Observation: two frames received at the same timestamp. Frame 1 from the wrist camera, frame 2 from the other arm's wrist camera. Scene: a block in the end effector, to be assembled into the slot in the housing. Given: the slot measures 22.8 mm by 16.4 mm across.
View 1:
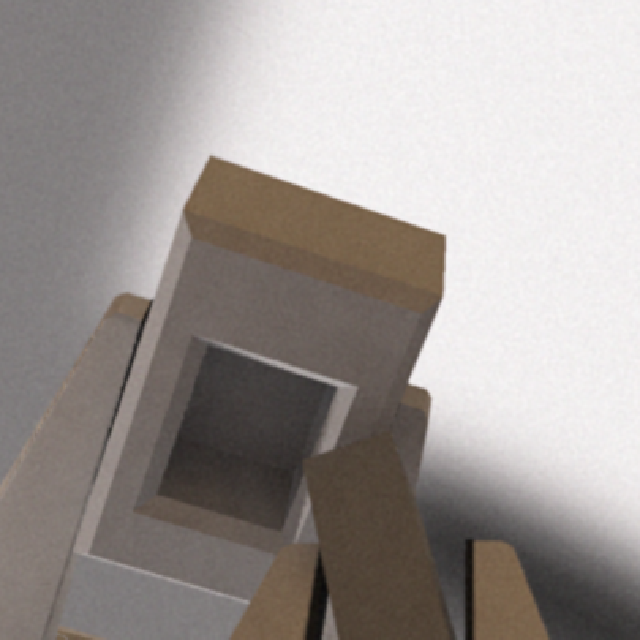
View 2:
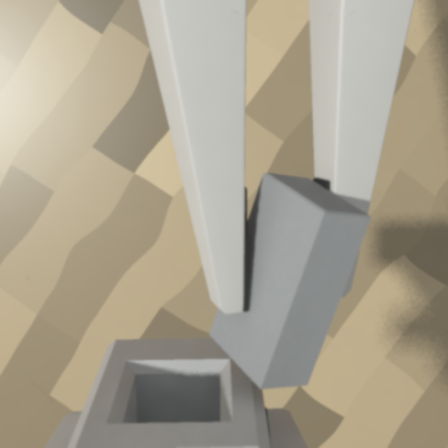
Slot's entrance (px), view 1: (242, 450)
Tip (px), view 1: (363, 489)
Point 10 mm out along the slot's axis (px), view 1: (228, 501)
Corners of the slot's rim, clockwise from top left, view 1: (204, 353), (336, 395), (279, 542), (152, 504)
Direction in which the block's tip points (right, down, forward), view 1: [-0.25, -0.56, 0.79]
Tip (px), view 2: (256, 360)
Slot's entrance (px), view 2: (174, 388)
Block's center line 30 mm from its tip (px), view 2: (310, 210)
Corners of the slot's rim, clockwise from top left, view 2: (135, 364), (219, 363), (220, 416), (120, 417)
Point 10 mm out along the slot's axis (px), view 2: (172, 334)
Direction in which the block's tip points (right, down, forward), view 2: [-0.29, 0.92, 0.25]
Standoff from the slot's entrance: 3.8 mm
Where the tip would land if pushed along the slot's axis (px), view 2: (256, 380)
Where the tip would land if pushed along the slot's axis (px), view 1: (366, 470)
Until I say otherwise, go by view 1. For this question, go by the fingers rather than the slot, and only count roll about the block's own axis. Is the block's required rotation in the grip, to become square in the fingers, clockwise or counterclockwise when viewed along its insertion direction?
Clockwise
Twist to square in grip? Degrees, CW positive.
+10.9°
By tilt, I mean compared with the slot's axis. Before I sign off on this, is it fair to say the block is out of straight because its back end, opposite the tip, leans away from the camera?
Yes
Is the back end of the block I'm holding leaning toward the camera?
No.
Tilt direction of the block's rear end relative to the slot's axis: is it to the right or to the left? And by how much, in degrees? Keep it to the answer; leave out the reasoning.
Right, 17.0°
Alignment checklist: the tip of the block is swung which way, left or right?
left
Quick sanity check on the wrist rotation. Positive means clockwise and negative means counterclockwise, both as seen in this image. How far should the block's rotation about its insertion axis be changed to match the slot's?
33.6°
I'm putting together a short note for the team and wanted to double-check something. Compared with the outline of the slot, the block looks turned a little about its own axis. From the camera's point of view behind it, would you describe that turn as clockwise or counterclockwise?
Counterclockwise
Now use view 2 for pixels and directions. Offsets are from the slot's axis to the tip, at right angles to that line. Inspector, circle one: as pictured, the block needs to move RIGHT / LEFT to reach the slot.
Left
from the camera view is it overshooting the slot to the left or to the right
to the right
